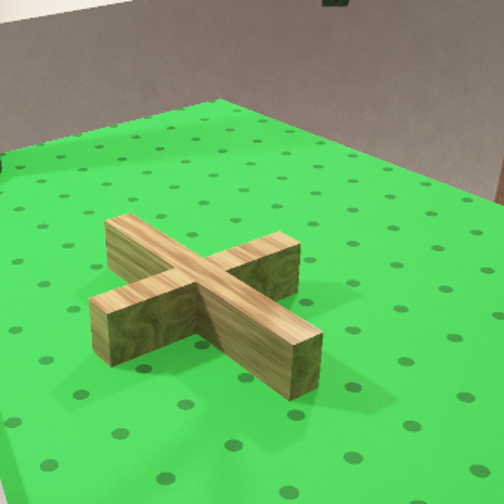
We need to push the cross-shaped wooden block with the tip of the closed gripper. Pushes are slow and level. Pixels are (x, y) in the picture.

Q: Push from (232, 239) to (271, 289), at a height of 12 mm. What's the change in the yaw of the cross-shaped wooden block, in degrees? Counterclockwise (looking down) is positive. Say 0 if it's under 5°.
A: -23

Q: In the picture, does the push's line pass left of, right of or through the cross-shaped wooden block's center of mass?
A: Right of it

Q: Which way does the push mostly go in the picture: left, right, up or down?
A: down
